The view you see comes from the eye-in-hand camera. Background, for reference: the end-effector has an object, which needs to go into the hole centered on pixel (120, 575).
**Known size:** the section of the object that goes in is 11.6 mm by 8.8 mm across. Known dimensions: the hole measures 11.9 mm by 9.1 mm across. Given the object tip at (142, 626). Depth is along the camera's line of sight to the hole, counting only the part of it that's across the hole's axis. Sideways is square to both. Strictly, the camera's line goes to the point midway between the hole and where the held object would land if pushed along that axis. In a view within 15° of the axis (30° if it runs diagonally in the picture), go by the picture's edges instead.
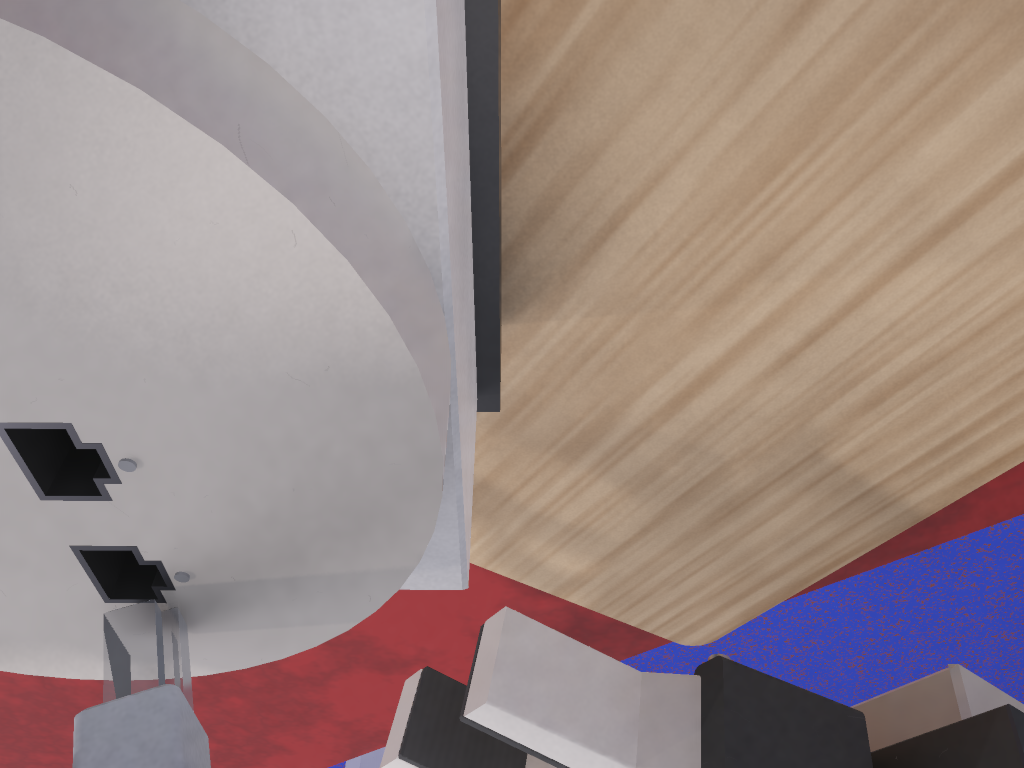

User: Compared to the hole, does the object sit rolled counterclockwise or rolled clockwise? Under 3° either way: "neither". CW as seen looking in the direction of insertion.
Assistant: neither

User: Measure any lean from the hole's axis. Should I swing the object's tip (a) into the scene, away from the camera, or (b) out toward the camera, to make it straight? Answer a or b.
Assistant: b

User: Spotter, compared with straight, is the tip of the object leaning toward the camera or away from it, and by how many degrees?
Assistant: Away from the camera, 10°

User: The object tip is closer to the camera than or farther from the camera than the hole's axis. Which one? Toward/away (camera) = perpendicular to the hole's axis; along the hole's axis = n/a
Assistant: Farther

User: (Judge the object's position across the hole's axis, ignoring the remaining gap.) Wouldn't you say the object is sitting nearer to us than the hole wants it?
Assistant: No

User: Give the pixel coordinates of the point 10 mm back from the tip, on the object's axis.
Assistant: (144, 690)

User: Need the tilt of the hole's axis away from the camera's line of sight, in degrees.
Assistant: 60

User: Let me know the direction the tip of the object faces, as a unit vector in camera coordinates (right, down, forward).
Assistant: [-0.34, -0.64, 0.69]

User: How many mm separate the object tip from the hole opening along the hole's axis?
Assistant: 2.0 mm

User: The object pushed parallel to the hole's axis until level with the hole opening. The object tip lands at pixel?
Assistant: (146, 614)

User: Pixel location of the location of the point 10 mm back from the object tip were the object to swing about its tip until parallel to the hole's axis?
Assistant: (117, 694)

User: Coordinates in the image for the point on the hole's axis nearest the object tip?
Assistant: (115, 588)
